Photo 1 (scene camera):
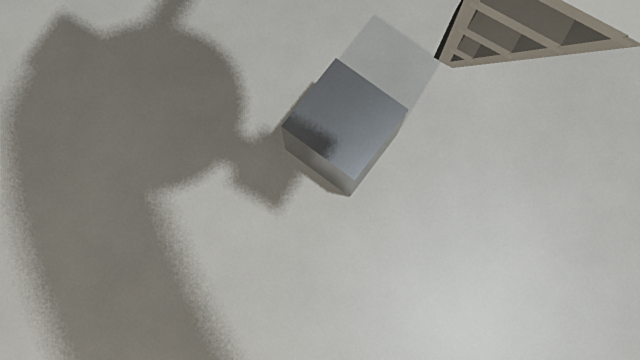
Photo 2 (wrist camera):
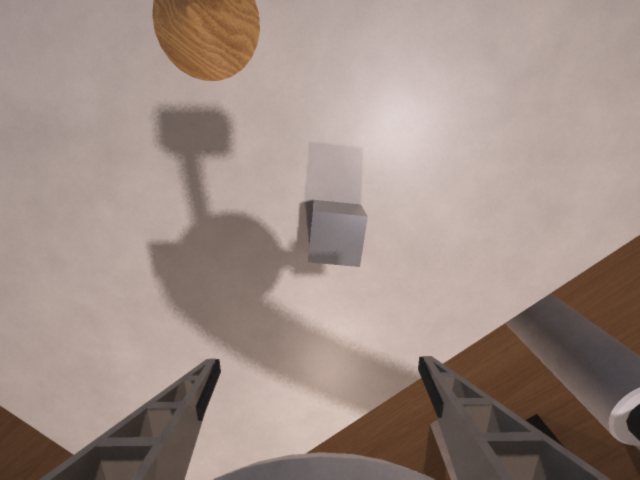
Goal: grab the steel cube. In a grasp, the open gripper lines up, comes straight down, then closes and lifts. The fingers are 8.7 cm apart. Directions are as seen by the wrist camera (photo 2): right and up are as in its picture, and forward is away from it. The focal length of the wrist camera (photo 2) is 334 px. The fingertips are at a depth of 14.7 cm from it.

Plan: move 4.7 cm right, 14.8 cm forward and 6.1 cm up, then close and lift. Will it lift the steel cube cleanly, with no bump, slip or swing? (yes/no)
no
